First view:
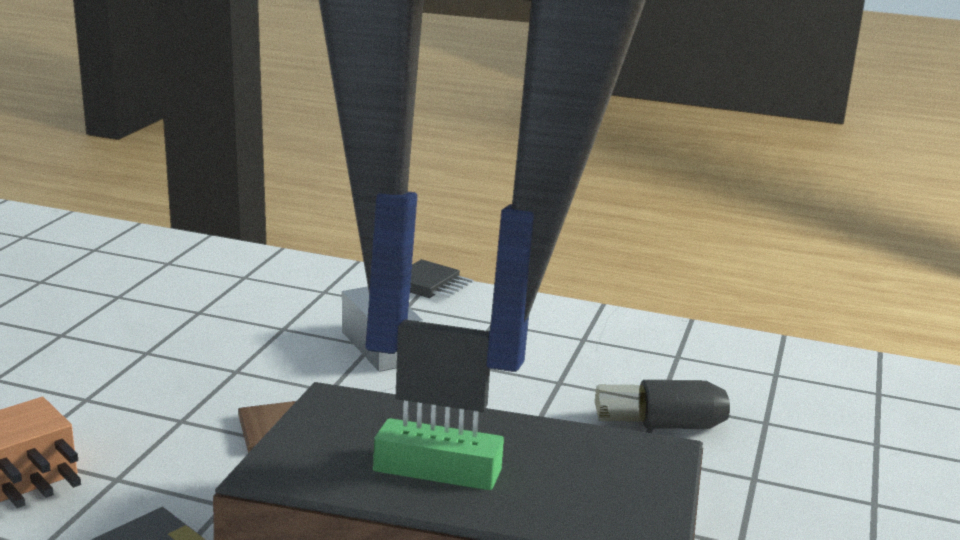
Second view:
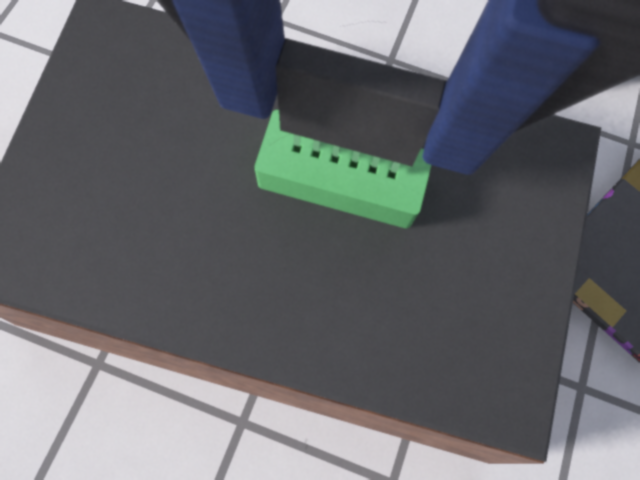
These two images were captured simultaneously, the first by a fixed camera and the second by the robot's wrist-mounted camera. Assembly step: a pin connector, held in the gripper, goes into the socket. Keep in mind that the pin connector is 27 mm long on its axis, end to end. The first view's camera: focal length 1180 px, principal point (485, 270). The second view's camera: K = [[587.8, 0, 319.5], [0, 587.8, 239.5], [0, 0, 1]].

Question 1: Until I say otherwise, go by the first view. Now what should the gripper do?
It's lined up and straight, so push it straight in.
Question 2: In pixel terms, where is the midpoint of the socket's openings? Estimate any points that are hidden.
(439, 437)
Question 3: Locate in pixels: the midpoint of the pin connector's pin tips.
(439, 430)
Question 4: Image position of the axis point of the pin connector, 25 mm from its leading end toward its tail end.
(445, 335)
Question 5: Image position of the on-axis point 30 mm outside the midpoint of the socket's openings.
(446, 323)
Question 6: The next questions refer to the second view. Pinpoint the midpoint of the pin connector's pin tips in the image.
(345, 156)
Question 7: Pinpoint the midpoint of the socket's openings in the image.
(344, 160)
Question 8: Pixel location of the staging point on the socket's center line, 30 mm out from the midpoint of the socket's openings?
(361, 68)
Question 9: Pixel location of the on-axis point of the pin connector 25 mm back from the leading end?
(360, 80)
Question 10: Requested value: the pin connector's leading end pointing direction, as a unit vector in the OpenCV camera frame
[-0.04, 0.27, 0.96]
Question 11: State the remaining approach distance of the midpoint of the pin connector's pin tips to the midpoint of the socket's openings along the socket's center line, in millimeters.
2 mm
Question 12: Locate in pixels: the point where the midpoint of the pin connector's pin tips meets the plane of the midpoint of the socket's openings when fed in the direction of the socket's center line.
(344, 160)
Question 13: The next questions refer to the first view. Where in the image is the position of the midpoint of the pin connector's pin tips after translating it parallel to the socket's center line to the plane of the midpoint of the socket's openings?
(439, 437)
